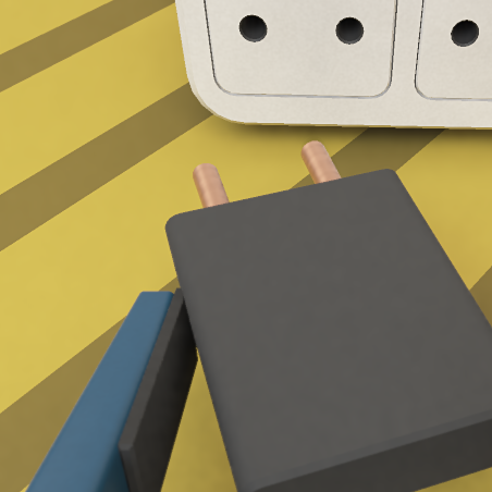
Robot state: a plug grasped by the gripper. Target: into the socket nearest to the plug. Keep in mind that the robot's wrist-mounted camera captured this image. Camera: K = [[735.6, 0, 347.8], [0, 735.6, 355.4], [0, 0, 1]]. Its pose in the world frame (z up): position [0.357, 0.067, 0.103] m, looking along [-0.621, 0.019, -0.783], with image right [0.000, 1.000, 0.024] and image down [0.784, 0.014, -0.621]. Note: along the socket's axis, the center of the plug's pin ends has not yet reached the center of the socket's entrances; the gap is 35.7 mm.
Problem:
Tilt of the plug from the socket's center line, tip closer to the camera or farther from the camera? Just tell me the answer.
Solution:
Farther

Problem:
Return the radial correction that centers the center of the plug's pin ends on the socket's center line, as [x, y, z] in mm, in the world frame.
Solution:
[0.0, 6.0, 4.7]

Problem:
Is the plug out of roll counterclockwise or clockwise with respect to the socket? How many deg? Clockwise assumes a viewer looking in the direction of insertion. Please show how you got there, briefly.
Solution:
Across its tip, its midline runs from (192, 174) to (323, 147)
Matched to the socket, that would run from (192, 173) to (323, 149)
So it's rolled about 1° counterclockwise
Answer: 1 degree counterclockwise

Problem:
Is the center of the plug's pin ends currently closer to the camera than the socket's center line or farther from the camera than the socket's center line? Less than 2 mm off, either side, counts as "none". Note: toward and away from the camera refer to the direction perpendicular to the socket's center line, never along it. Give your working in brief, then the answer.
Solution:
Tip at (259, 161), socket at (301, 29)
Gap along the axis ≈ 35.7 mm
Pushed straight in, it lands at (272, 51)
Its miss has a component of 26.2 px farther from the camera
Scale that way ≈ 4.76 px/mm
Offset = 26.2 / 4.76 = 5.5 mm
Answer: Farther

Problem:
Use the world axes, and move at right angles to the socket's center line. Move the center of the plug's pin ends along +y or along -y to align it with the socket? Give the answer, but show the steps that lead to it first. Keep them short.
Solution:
Move right ≈ 5.3 mm, along [0.00, 0.99, -0.14]
Move farther from the camera ≈ -5.5 mm, along [0.00, -0.14, -0.99]
y: 5.3 × 0.99 + -5.5 × -0.14 = 6.0 mm
Answer: +y

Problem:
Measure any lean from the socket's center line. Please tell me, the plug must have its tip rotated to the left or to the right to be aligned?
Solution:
To the right.

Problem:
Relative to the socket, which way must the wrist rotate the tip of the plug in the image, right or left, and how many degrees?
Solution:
Right, 19 degrees

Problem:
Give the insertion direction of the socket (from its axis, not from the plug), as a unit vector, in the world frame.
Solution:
[-1.00, 0.00, 0.00]

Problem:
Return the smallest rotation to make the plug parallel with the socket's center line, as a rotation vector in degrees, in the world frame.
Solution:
[0, 1, -19]

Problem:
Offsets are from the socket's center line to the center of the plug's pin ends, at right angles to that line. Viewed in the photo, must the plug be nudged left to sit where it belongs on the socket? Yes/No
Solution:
No

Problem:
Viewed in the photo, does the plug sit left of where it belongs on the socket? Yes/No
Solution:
Yes
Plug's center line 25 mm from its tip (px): (300, 256)
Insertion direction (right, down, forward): [0.00, -0.78, 0.62]
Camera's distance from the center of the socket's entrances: 15.9 cm
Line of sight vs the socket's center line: 28 degrees
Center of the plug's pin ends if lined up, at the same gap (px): (293, 138)
